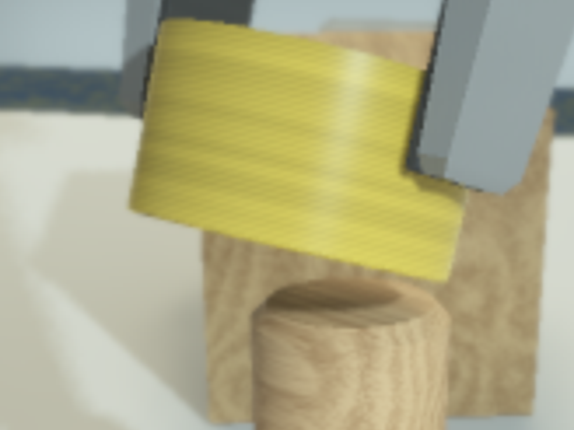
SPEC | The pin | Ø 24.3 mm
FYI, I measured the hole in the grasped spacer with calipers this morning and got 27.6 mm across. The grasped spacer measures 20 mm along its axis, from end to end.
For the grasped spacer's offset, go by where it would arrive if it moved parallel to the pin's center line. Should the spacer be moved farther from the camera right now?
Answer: Yes
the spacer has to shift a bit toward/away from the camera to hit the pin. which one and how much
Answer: away, 8.4 mm
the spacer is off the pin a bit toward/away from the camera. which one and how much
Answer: toward, 8.4 mm
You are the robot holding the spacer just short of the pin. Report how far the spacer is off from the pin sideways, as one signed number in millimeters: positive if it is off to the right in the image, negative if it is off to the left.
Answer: -7.2 mm
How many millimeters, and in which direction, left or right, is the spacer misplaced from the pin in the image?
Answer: 7.2 mm, left
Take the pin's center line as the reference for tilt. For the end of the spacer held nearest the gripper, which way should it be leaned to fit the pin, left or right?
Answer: left
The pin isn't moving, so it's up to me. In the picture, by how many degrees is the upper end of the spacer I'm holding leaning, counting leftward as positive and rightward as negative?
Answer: -12.8°
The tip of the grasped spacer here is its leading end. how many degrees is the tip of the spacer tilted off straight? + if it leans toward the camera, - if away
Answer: +14.7°
